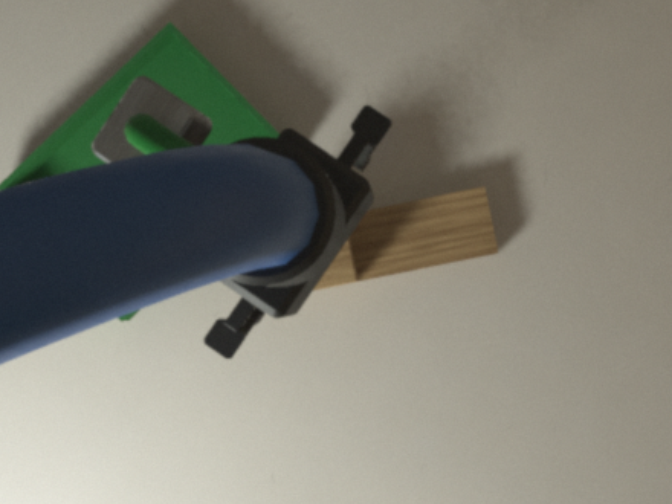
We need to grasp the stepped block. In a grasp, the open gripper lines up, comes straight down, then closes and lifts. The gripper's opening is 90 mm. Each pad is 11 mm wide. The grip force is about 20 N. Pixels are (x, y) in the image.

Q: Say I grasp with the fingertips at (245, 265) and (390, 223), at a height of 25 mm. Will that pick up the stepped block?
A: Yes
